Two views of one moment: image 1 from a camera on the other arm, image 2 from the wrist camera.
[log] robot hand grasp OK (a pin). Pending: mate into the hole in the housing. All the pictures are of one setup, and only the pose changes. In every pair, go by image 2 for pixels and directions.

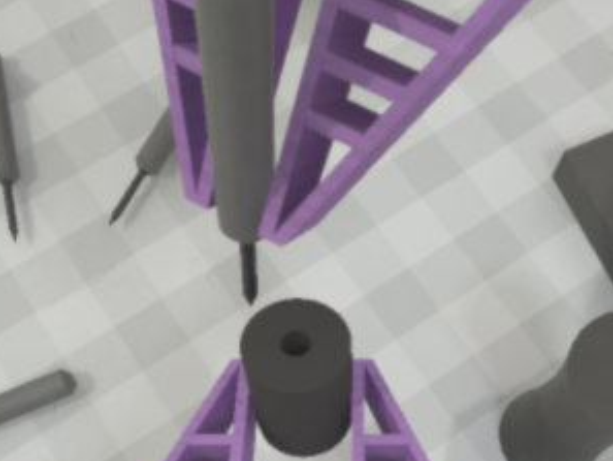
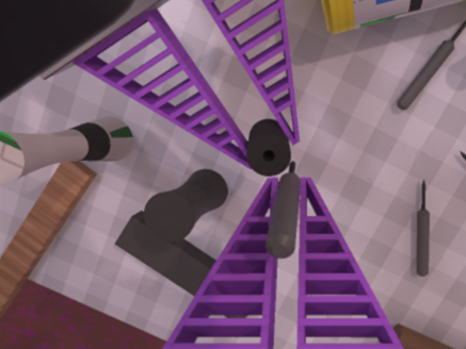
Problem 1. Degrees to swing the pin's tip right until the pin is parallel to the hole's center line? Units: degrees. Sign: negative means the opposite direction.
-6
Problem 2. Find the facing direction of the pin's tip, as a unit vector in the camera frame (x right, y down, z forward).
[0.03, -0.46, 0.89]
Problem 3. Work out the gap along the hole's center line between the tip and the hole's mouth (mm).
1.0 mm

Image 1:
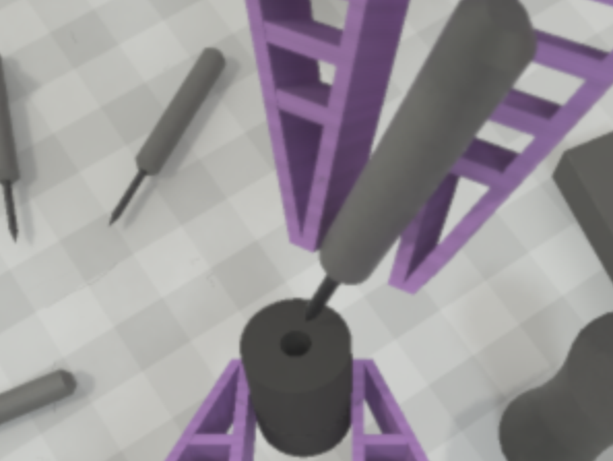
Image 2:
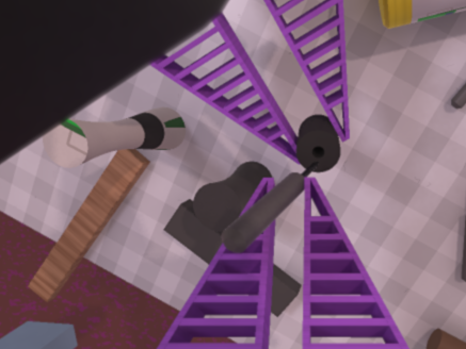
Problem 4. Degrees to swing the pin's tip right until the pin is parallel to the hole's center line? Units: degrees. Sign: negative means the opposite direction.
-21
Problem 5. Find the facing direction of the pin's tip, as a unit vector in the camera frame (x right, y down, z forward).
[0.39, -0.43, 0.82]
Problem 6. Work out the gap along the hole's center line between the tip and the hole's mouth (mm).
2.0 mm

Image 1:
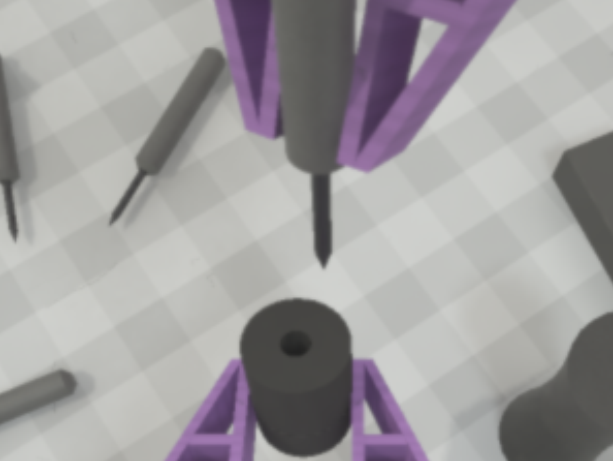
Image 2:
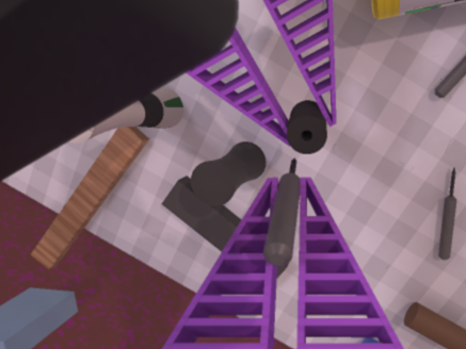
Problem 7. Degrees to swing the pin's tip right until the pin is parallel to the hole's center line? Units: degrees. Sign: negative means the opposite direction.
-1
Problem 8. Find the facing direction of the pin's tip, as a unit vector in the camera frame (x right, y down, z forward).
[0.05, -0.51, 0.86]
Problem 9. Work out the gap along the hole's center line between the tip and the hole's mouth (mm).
17.8 mm

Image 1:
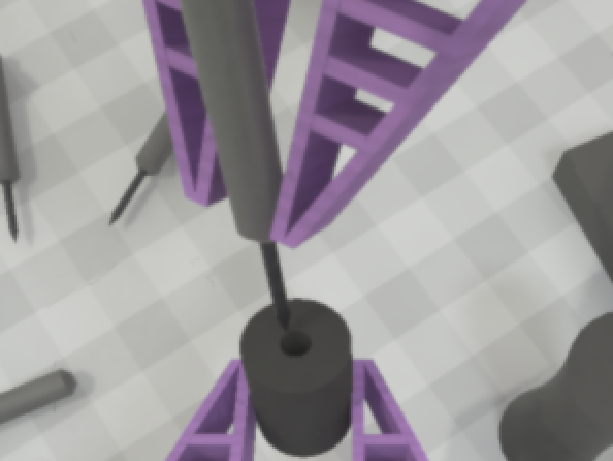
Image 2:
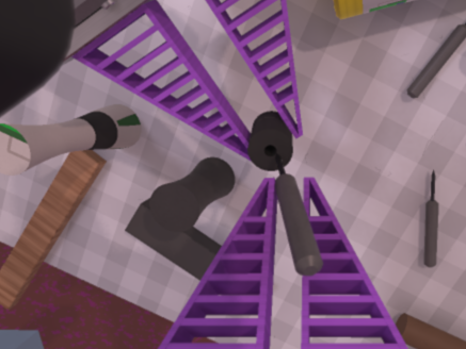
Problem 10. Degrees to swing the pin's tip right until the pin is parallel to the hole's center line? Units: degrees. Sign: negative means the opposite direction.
9
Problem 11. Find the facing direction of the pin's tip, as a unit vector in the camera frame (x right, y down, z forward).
[-0.20, -0.59, 0.78]
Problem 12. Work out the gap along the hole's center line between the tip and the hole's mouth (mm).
0.2 mm

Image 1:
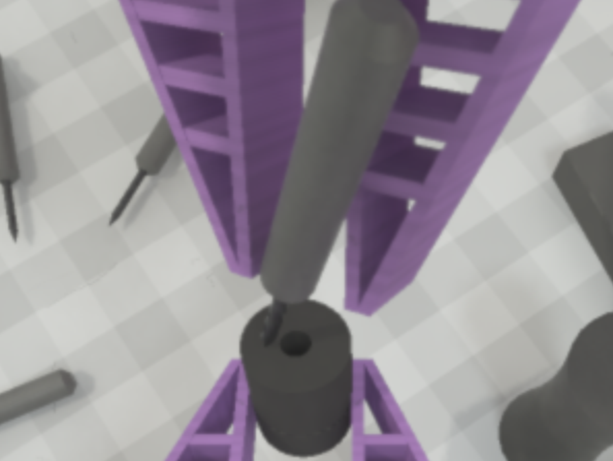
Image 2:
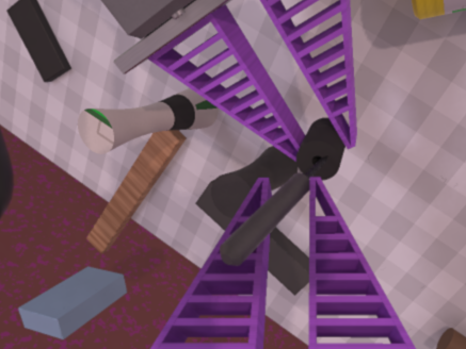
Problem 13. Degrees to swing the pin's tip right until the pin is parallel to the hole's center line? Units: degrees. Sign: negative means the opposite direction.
-15
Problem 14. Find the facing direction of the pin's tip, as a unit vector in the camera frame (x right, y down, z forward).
[0.47, -0.53, 0.70]
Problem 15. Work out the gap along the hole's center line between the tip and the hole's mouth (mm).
0.2 mm

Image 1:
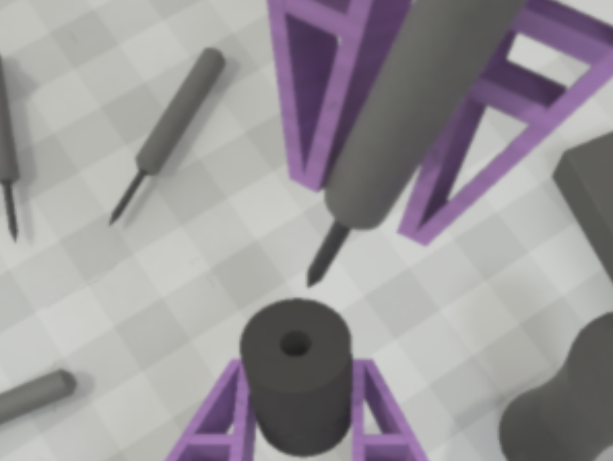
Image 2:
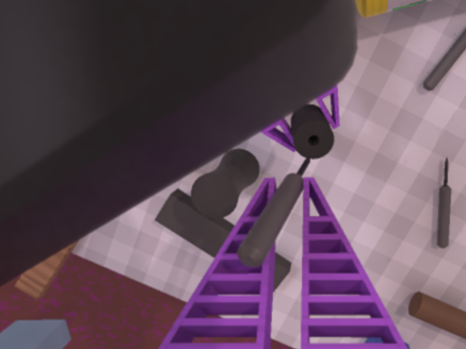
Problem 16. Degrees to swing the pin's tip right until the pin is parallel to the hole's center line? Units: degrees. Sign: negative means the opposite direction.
-20
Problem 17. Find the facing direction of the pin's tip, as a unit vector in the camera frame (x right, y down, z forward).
[0.27, -0.53, 0.81]
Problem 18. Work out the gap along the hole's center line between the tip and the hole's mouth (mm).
16.1 mm
